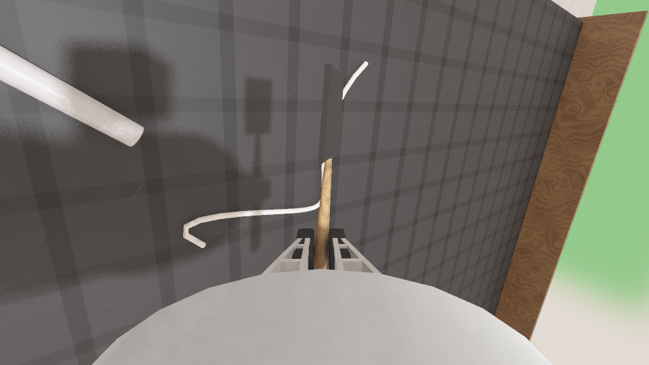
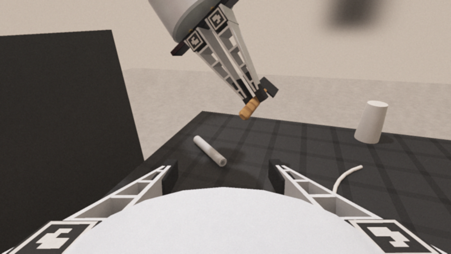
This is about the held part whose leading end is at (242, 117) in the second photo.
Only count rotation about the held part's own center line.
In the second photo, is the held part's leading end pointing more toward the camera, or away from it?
toward
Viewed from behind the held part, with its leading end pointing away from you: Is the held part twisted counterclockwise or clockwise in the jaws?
clockwise
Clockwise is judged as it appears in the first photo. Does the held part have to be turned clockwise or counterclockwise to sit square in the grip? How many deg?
15° counterclockwise
